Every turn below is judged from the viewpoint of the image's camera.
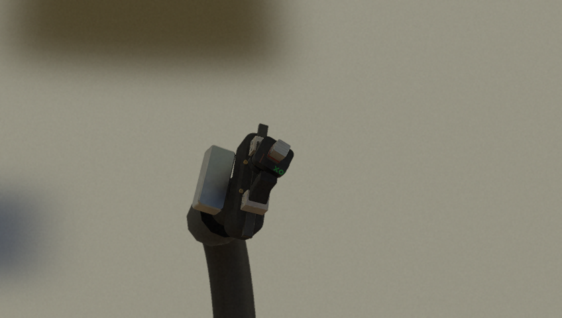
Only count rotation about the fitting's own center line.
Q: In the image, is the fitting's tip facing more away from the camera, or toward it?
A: Toward

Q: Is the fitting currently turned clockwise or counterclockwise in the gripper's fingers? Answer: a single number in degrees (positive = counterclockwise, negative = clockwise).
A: -17
